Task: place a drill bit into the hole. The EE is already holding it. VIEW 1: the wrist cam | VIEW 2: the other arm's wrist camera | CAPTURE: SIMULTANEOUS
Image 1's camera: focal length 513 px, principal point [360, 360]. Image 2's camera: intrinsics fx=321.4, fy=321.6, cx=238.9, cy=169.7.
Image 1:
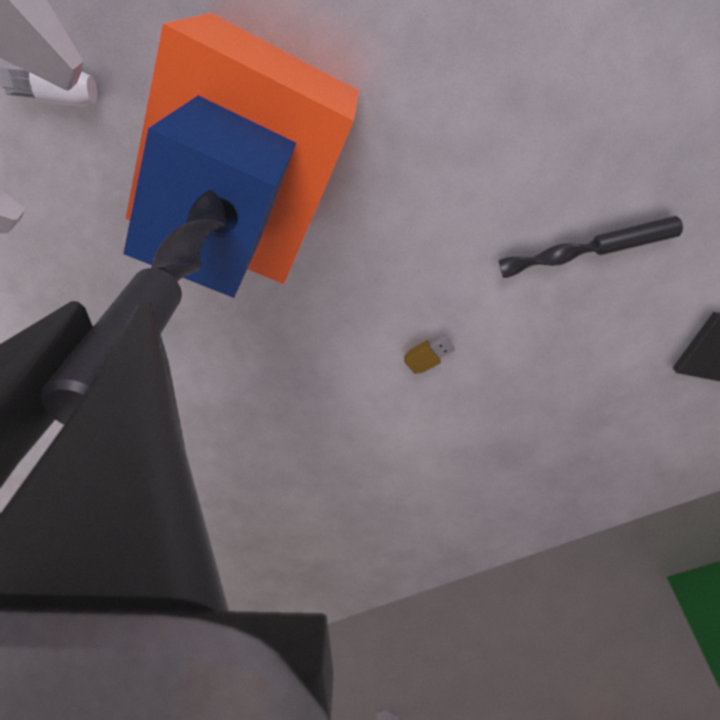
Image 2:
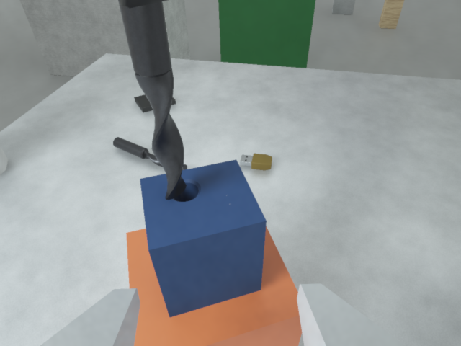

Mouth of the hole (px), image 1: [219, 217]
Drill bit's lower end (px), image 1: [215, 207]
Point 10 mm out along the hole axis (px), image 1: [210, 229]
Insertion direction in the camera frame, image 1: [0.03, -0.60, 0.80]
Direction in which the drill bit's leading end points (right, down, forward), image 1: [0.03, -0.60, 0.80]
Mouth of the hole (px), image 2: [184, 190]
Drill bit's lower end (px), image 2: [175, 191]
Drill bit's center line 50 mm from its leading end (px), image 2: [155, 78]
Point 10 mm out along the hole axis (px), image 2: [181, 172]
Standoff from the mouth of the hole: 1.8 mm
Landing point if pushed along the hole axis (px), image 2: [176, 194]
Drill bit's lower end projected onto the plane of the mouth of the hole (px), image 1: [217, 205]

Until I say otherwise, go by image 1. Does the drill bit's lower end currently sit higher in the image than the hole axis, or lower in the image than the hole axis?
Higher

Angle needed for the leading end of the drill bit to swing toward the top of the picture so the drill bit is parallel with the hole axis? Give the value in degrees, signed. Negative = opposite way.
0
